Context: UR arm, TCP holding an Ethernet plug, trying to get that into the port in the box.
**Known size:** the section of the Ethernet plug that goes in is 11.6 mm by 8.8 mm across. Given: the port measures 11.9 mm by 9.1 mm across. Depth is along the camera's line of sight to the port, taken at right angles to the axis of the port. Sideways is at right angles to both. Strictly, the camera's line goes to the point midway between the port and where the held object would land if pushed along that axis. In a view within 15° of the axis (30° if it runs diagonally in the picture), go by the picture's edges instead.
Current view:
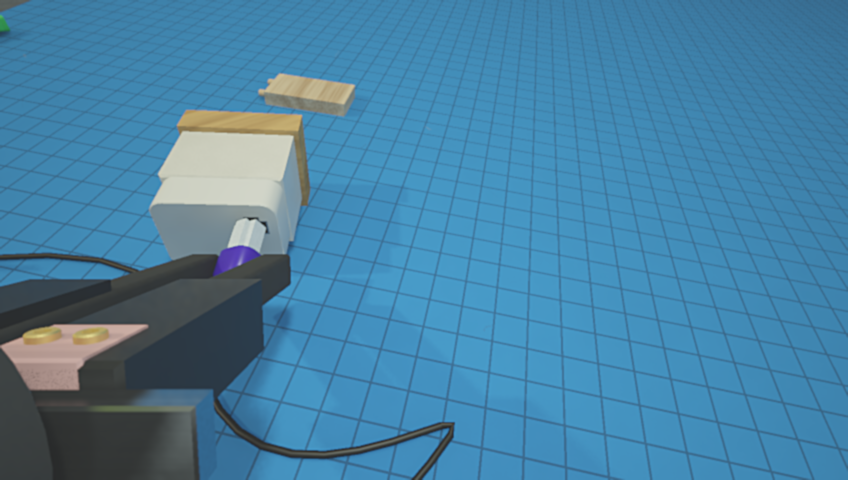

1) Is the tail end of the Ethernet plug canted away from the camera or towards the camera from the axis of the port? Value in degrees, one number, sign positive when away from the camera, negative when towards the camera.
10

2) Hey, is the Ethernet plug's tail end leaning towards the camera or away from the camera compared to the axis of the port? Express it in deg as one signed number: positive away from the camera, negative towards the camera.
10

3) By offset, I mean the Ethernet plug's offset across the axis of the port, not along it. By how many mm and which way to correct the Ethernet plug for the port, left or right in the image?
1 mm right

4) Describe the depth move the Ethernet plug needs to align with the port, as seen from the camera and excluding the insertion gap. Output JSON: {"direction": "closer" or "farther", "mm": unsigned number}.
{"direction": "farther", "mm": 3}

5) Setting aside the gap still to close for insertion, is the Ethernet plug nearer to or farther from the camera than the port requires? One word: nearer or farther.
nearer

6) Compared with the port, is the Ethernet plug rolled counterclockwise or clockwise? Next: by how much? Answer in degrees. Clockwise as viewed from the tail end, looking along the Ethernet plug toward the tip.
counterclockwise, 29°

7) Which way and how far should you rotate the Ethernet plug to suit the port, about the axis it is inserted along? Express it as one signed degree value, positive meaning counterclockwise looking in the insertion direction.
-29°

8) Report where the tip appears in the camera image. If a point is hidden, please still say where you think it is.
(250, 226)

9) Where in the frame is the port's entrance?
(253, 227)

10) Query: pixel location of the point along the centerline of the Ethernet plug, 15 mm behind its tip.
(241, 254)

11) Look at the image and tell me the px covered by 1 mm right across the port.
2.4

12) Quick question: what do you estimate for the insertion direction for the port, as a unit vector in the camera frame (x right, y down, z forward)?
[-0.06, -0.70, 0.71]

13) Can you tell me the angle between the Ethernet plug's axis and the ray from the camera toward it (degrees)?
56°

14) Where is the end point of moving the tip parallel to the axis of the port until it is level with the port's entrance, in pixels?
(251, 221)
